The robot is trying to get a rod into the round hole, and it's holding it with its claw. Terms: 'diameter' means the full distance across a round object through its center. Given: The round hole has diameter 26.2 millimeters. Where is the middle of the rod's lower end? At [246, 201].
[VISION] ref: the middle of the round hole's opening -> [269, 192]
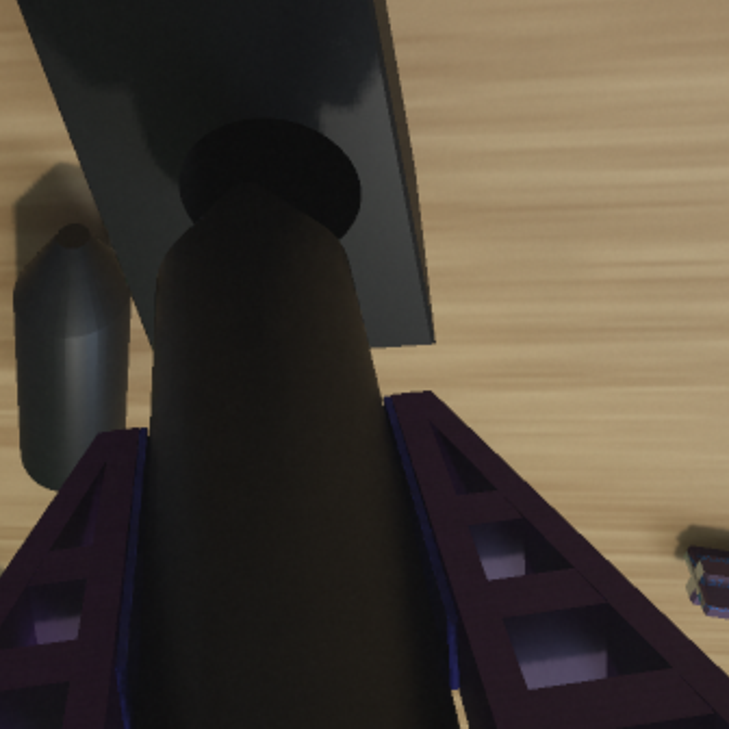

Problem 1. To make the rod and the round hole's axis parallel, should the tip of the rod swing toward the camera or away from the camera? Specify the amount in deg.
Toward, 2°

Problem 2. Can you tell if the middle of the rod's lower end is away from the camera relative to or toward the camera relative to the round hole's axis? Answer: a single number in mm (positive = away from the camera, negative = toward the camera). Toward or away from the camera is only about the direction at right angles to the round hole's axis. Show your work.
Tip at [246, 201], round hole at [269, 192]
Gap along the axis ≈ 1.6 mm
Pushed straight in, it lands at [247, 192]
Its miss has a component of 3.5 px away from the camera
Scale that way ≈ 5.38 px/mm
Offset = 3.5 / 5.38 = 0.7 mm
Answer: 0.7

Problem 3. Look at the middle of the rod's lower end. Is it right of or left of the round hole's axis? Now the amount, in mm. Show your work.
Tip at [246, 201], round hole at [269, 192]
Gap along the axis ≈ 1.6 mm
Pushed straight in, it lands at [247, 192]
Its miss has a component of 21.5 px left
Scale that way ≈ 6.98 px/mm
Offset = 21.5 / 6.98 = 3.1 mm
Answer: Left, 3.1 mm

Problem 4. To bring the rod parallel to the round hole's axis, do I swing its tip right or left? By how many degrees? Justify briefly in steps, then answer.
Tip at [246, 201]
50 mm back along its center line: [285, 614]
If it were straight, that would be at [181, 617]
The difference has a component of 103.6 px right
At about 11.78 px/mm, that's 103.6 / 11.78 = 8.8 mm
Its rear end leans asin(8.8 / 50) = 10° that way, so its tip points left
Answer: Right, 10°

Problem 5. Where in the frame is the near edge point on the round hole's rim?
[280, 119]

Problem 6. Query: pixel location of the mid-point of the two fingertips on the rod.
[269, 438]

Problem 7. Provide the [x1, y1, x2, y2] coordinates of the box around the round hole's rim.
[179, 118, 361, 260]
